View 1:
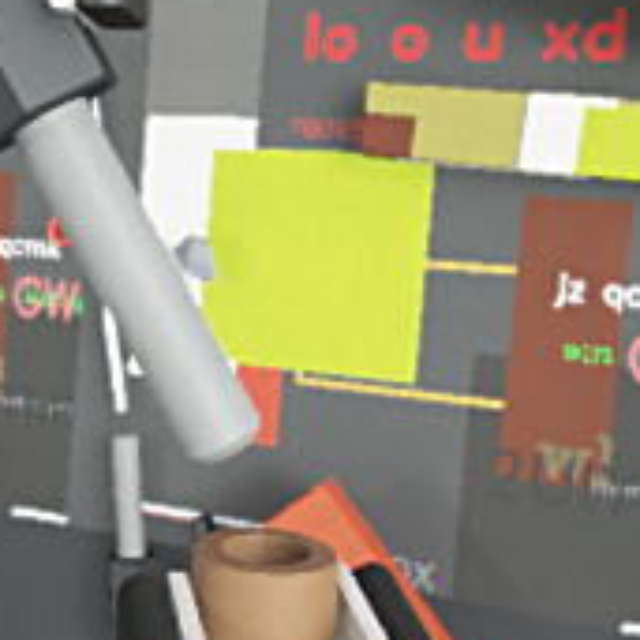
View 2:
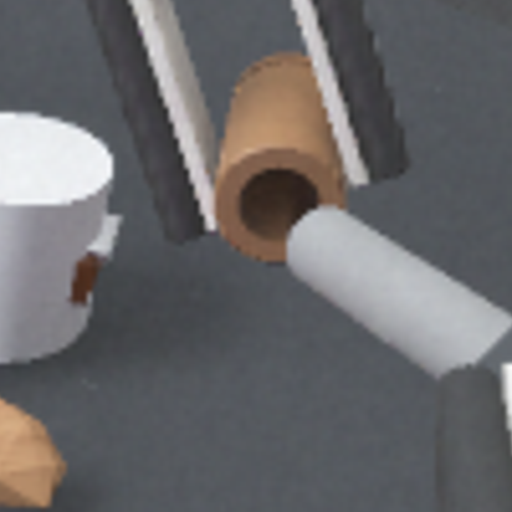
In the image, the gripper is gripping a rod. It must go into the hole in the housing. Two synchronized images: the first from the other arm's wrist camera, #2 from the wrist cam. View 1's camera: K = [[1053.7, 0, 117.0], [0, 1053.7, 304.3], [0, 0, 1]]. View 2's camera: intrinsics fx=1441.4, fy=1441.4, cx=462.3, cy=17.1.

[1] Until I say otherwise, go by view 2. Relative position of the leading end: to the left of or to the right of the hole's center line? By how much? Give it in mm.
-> 4 mm right

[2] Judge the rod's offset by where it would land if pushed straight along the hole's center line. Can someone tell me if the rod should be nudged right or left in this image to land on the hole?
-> It should be nudged left.

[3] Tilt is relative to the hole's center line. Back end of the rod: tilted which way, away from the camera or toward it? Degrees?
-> Toward the camera, 6.5°

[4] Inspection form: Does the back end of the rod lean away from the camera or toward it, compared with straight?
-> The back end leans 6.5° toward the camera.

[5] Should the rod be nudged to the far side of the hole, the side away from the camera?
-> Yes
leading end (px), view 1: [229, 448]
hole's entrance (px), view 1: [266, 548]
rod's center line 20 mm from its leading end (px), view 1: [138, 283]
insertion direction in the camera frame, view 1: [-0.03, 0.99, 0.11]
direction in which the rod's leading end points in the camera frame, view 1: [0.48, 0.87, 0.06]
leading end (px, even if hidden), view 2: [315, 240]
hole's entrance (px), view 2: [279, 205]
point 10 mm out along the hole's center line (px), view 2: [276, 245]
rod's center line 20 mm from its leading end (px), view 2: [415, 308]
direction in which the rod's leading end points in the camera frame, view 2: [-0.57, -0.21, 0.79]
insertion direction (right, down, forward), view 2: [-0.08, -0.32, 0.94]
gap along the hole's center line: 11 mm
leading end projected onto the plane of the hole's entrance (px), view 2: [316, 197]
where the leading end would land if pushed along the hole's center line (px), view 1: [224, 548]

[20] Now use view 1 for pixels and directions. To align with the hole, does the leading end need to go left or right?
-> right

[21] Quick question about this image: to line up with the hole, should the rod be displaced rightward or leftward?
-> It should be displaced rightward.

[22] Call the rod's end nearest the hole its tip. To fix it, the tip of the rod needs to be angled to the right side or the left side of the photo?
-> It needs to be angled to the left side.
